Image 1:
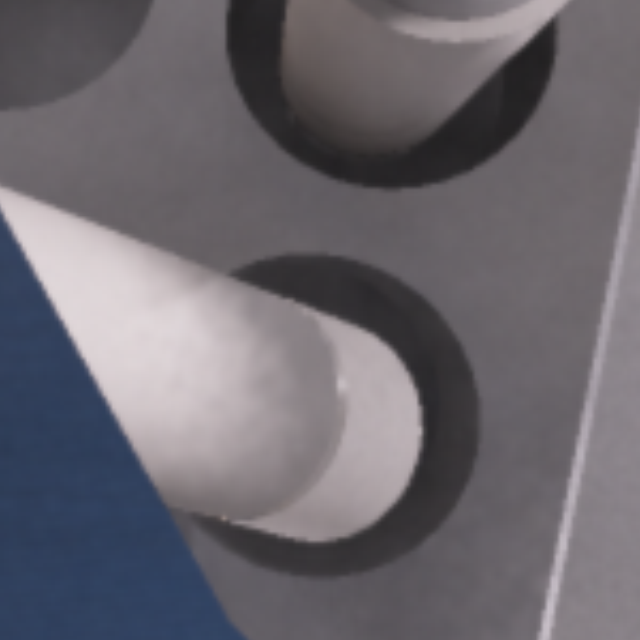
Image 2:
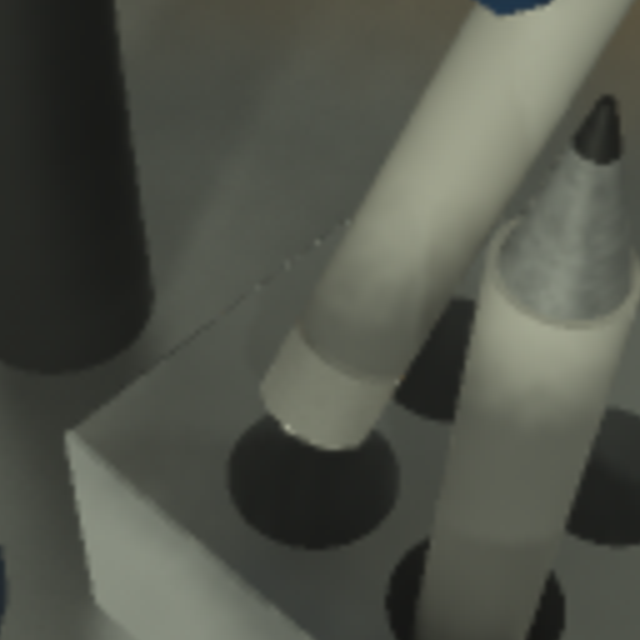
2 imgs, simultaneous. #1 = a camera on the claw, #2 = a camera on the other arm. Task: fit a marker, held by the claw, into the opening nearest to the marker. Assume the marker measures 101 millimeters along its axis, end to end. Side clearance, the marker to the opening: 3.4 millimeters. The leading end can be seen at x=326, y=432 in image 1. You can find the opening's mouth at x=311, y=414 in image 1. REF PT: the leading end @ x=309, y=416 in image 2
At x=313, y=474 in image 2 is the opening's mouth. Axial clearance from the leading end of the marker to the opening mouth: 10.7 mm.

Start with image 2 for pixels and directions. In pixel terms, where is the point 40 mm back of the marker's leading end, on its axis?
x=505, y=82

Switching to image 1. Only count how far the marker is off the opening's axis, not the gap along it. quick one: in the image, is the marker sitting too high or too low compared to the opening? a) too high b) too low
b

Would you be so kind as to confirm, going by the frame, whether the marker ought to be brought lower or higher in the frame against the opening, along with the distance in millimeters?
Higher, 0.6 mm

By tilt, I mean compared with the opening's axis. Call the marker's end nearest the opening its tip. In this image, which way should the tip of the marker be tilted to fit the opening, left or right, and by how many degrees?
Left, 29 degrees

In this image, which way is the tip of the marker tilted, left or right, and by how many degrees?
Right, 29 degrees

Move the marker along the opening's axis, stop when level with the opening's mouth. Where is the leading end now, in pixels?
x=321, y=425

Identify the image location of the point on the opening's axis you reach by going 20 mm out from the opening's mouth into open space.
x=321, y=428

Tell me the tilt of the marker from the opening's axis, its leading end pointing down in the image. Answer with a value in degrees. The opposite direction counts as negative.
11

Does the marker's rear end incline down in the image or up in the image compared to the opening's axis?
up

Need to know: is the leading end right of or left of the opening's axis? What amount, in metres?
right, 0.0005 m

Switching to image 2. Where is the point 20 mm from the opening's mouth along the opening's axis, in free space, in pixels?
x=321, y=359

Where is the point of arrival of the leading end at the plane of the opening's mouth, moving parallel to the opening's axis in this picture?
x=306, y=475

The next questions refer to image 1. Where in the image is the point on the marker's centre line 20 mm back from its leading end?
x=130, y=368
